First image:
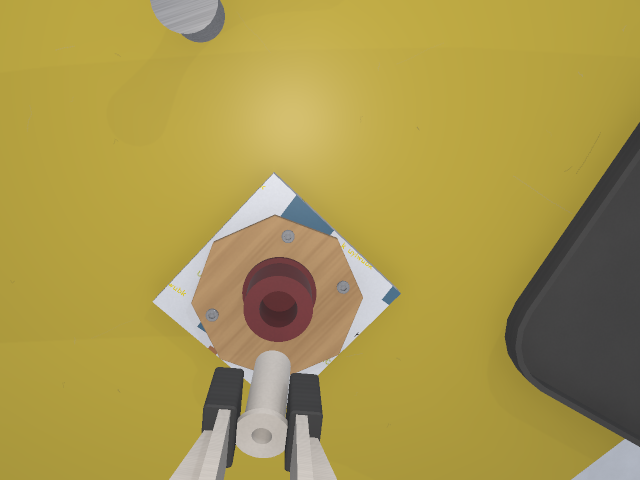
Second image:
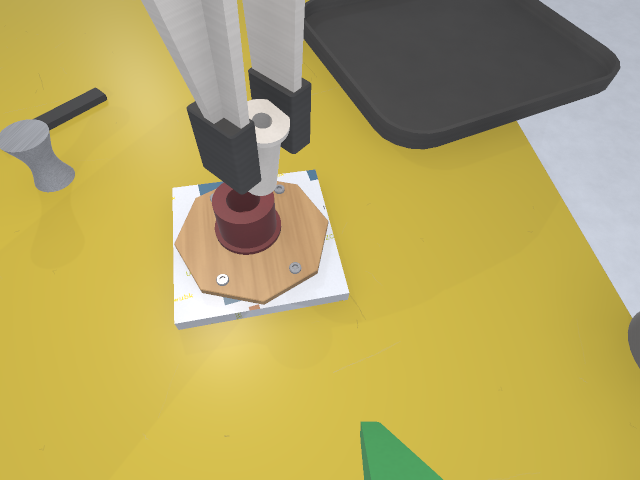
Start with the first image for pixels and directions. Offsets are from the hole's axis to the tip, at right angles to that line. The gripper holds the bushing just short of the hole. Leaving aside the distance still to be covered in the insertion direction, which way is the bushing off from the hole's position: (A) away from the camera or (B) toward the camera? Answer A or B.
A
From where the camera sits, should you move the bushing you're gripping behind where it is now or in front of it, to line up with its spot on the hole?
In front
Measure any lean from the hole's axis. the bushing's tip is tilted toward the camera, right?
yes
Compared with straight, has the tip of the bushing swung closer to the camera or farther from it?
closer
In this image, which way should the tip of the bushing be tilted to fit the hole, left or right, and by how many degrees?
Left, 3 degrees
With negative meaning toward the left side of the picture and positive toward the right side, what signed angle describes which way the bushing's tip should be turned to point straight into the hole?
-3°
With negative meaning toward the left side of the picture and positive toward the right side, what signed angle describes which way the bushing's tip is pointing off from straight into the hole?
+3°
